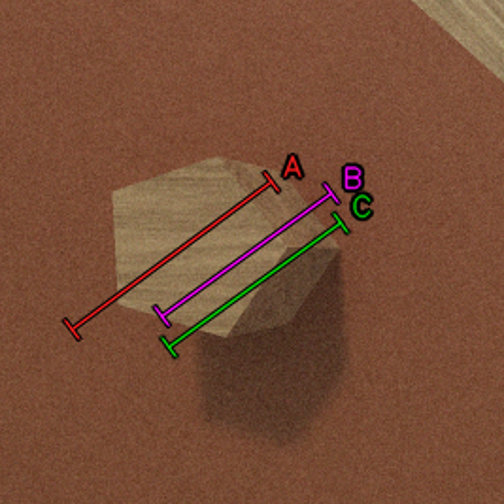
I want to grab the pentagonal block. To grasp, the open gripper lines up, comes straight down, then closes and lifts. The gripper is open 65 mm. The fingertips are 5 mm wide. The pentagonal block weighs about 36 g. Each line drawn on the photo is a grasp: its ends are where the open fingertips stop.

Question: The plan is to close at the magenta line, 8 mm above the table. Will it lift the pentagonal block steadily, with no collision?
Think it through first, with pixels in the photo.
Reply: Open fingertips: [161, 316] and [331, 193]
Way in: clear.
The fingers overlap it by 32 mm from their tips.
Width at the pads: 45 mm
Once gripped, the pads press on it head-on.
Weight: about 36 g
Center of mass: [229, 248], 3 mm horizontally from the middle of where it's gripped
The pads can hold that.
Answer: Yes.
